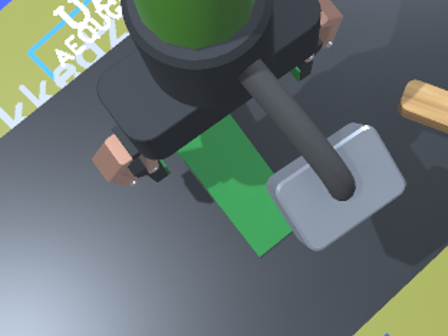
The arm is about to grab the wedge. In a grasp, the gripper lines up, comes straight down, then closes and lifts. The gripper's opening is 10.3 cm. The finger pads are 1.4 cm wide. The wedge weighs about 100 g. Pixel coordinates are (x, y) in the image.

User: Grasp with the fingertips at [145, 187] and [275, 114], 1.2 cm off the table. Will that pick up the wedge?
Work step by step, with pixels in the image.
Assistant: Way in: clear.
The fingers overlap it by 3.0 cm from their tips.
Width at the pads: 4.3 cm
Once gripped, the pads press on it about 10° from head-on.
Weight: about 100 g
Center of mass: [221, 159], 1.0 cm horizontally from the middle of where it's gripped
The pads can hold that.
Answer: Yes
